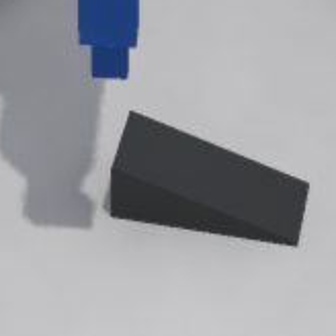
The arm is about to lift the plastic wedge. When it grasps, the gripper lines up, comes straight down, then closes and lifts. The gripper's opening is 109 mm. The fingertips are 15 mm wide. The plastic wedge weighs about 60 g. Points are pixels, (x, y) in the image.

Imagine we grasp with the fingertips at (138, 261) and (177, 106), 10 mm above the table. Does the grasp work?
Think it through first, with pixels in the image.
Way in: clear.
The fingers overlap it by 19 mm from their tips.
Width at the pads: 40 mm
Once gripped, the pads press on it head-on.
Weight: about 60 g
Center of mass: (186, 181), 13 mm horizontally from the middle of where it's gripped
The pads can hold that.
Answer: Yes
